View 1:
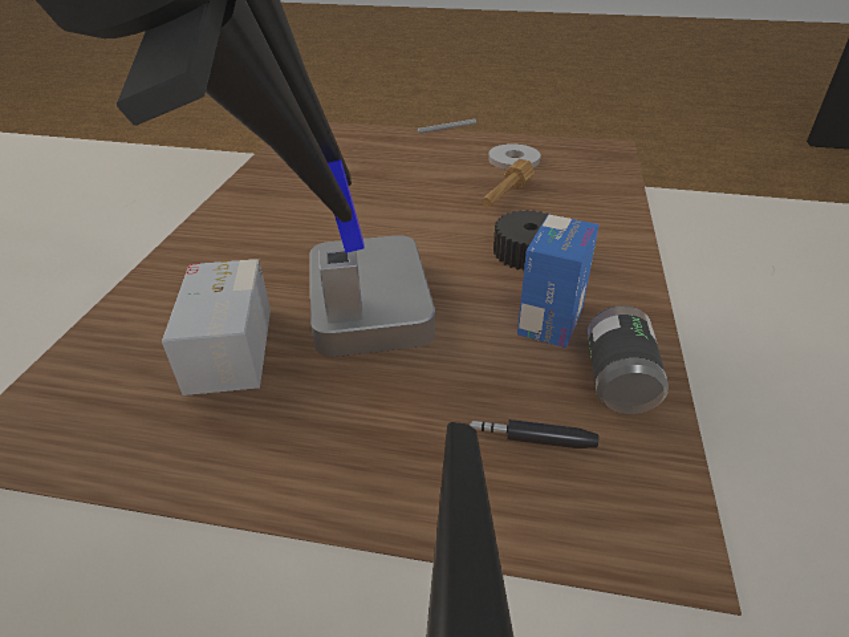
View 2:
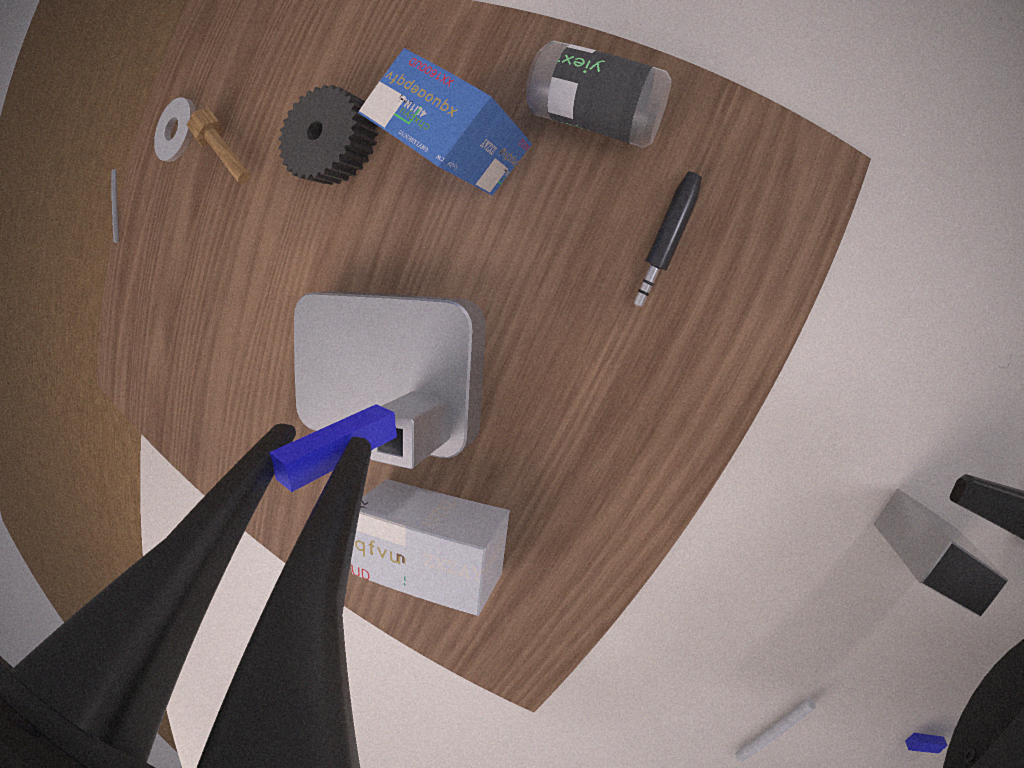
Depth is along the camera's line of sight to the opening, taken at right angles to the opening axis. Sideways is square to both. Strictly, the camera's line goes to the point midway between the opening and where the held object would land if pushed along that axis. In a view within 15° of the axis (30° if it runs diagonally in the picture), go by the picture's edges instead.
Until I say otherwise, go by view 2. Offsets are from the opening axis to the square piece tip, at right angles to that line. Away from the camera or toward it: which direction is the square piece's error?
Toward the camera.
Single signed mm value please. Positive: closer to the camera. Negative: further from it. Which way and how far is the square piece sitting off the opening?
5.1
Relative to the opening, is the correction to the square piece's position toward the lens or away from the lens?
Away from the lens
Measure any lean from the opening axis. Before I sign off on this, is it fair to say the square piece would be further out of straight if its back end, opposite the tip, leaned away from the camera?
Yes
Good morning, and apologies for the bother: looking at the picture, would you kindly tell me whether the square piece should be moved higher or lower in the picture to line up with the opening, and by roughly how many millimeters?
Lower, by 5.4 mm
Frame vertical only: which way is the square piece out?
Toward the top
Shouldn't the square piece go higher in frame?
No
